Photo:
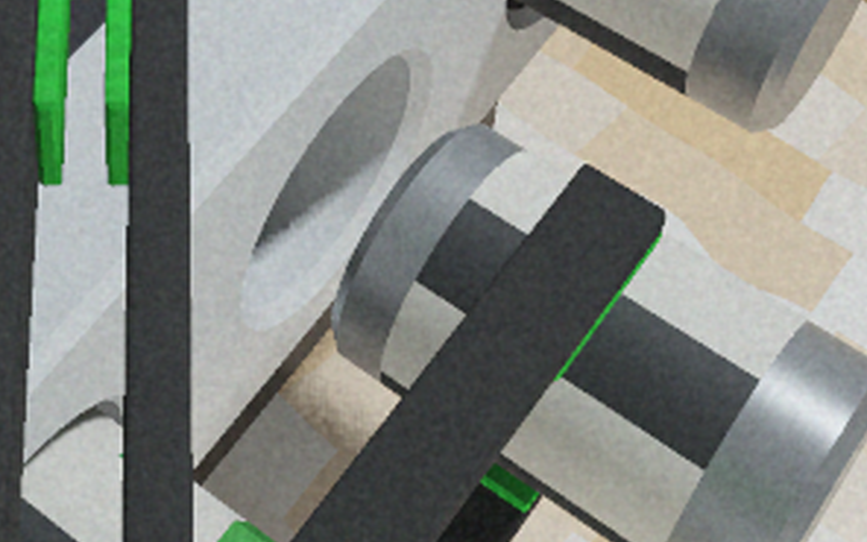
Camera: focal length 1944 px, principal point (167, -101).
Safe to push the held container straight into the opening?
Yes. It's lined up and straight, so slide it straight in.

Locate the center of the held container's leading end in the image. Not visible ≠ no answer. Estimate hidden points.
(401, 231)

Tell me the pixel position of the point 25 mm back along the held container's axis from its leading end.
(579, 347)

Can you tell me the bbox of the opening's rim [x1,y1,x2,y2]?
[251, 63, 423, 316]

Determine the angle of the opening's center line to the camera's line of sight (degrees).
73 degrees

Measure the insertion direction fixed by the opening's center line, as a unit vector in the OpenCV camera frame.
[-0.78, -0.46, 0.43]

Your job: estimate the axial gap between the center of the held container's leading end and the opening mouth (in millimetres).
9 mm

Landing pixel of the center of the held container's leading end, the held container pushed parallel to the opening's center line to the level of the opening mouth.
(340, 192)
